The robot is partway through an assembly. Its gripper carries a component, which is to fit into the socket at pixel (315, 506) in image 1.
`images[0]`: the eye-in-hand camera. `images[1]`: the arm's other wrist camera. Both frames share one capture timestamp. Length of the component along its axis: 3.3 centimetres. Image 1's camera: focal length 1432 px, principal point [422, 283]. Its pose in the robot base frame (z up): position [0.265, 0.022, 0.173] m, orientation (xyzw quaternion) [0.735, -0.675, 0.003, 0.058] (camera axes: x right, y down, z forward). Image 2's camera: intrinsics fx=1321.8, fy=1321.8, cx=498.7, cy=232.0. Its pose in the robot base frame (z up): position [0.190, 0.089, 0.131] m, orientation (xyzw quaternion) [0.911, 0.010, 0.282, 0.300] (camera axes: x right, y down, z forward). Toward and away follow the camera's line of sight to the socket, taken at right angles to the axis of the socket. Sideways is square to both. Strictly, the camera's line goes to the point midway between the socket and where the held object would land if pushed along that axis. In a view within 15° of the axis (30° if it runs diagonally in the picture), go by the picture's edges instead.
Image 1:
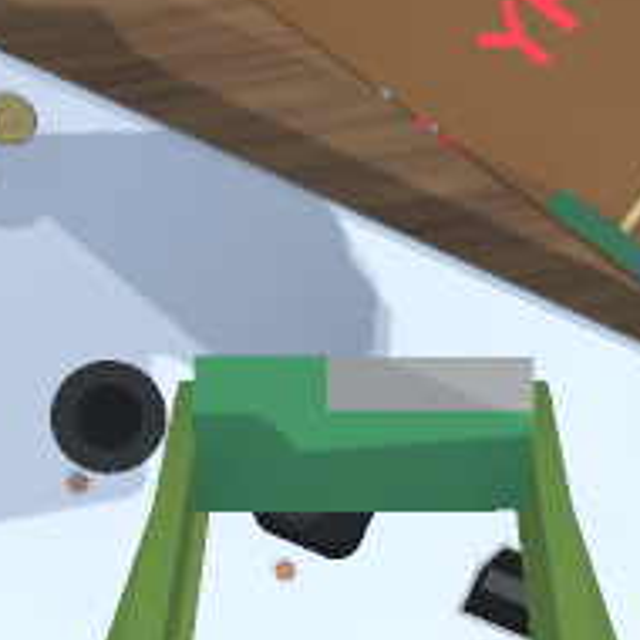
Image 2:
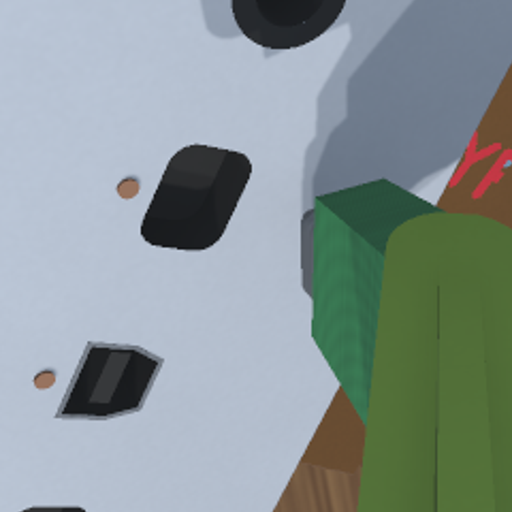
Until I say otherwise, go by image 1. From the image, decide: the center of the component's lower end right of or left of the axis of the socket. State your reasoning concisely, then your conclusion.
Leading end at [364, 396], socket at [315, 506]
Gap along the axis ≈ 3.0 mm
Pushed straight in, it lands at [362, 392]
Its miss has a component of 48.1 px right
Scale that way ≈ 10.05 px/mm
Offset = 48.1 / 10.05 = 4.8 mm
Final answer: Right

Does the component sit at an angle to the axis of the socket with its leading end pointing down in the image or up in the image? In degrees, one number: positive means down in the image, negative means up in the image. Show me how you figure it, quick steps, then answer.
Leading end at [364, 396]
30 mm back along its center line: [364, 429]
If it were straight, that would be at [380, 459]
The difference has a component of 30.1 px up in the image
At about 12.9 px/mm, that's 30.1 / 12.9 = 2.3 mm
Its back end leans asin(2.3 / 30) = 4° that way, so its leading end points down in the image
Final answer: 4

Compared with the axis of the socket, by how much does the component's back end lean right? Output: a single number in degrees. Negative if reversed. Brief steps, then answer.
Leading end at [364, 396]
30 mm back along its center line: [364, 429]
If it were straight, that would be at [380, 459]
The difference has a component of 16.7 px left
At about 13.06 px/mm, that's 16.7 / 13.06 = 1.3 mm
Its back end leans asin(1.3 / 30) = 2° that way, so its leading end points right
Final answer: -2

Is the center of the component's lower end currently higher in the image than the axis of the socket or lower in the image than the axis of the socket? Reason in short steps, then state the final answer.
Leading end at [364, 396], socket at [315, 506]
Gap along the axis ≈ 3.0 mm
Pushed straight in, it lands at [362, 392]
Its miss has a component of 113.3 px up in the image
Scale that way ≈ 9.9 px/mm
Offset = 113.3 / 9.9 = 11.4 mm
Final answer: Higher

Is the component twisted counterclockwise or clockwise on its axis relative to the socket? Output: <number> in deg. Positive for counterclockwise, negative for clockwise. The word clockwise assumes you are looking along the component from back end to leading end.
24
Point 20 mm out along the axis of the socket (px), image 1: [317, 560]
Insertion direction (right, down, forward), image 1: [-0.08, -0.08, 0.99]
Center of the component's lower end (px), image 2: [319, 230]
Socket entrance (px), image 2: [196, 199]
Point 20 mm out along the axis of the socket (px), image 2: [280, 325]
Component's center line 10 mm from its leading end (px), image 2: [370, 283]
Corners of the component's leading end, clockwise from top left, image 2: [301, 211], [338, 201], [336, 248], [300, 258]
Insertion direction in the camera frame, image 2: [-0.51, -0.55, 0.66]
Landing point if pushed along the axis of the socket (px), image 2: [306, 214]

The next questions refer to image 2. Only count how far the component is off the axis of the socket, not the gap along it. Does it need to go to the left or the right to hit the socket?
left

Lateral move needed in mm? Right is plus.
-7.8 mm
